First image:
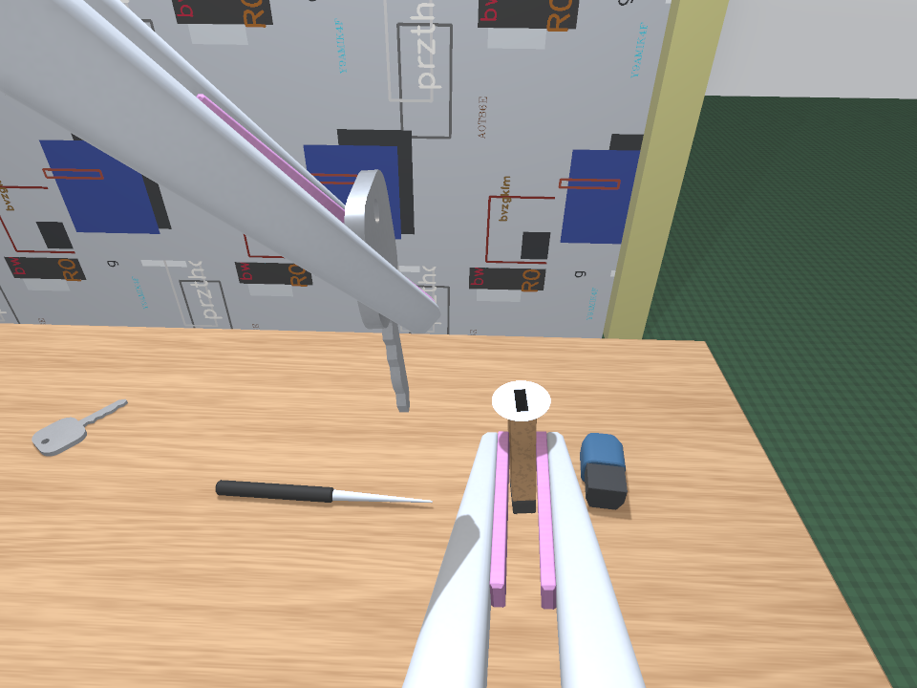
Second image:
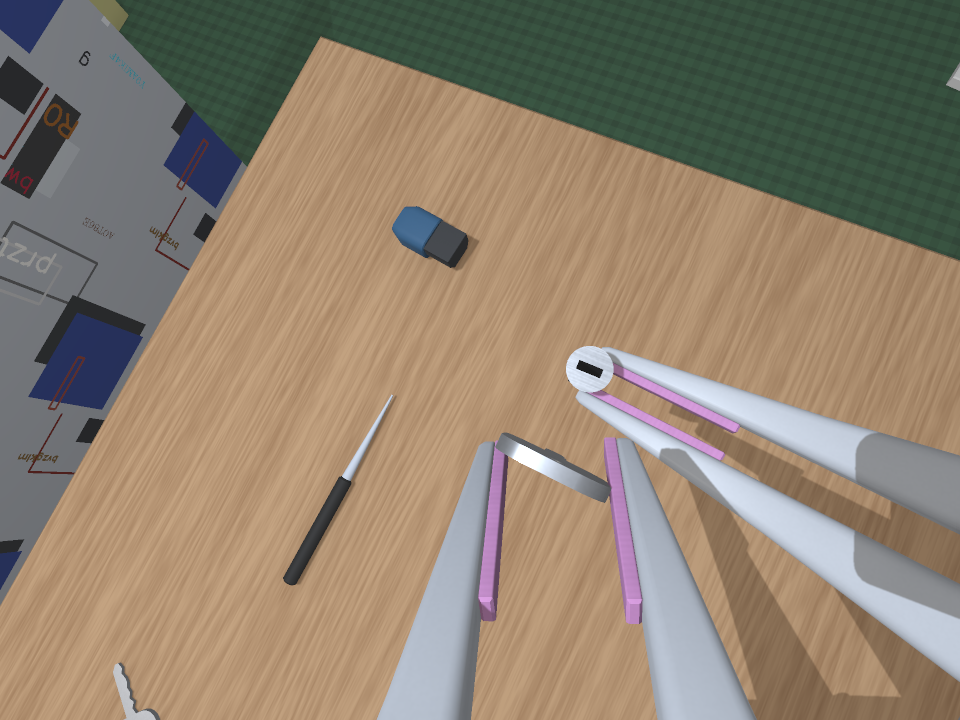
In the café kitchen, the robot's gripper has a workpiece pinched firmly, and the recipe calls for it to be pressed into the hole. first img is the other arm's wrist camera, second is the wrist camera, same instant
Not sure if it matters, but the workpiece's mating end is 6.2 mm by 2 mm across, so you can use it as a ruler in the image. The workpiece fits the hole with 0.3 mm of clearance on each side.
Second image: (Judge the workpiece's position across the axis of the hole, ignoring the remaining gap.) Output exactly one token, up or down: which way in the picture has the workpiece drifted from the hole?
down

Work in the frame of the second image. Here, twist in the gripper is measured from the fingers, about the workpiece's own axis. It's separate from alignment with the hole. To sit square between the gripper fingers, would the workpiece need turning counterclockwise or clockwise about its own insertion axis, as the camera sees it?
Counterclockwise

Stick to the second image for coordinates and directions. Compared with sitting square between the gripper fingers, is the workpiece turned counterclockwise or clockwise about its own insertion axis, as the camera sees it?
Clockwise
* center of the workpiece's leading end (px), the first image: [404, 409]
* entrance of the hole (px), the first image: [521, 400]
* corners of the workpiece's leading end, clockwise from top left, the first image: [400, 406], [409, 405], [408, 412], [399, 412]
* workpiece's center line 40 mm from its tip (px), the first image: [372, 236]
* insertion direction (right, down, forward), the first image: [0.09, 0.78, 0.62]
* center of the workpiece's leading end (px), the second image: [555, 456]
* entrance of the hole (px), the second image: [589, 369]
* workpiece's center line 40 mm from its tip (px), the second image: [552, 466]
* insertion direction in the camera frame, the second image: [0.15, 0.10, 0.98]
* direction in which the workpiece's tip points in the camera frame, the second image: [0.15, 0.10, 0.98]
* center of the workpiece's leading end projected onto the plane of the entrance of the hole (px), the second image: [555, 456]
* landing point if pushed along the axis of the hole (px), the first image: [404, 409]
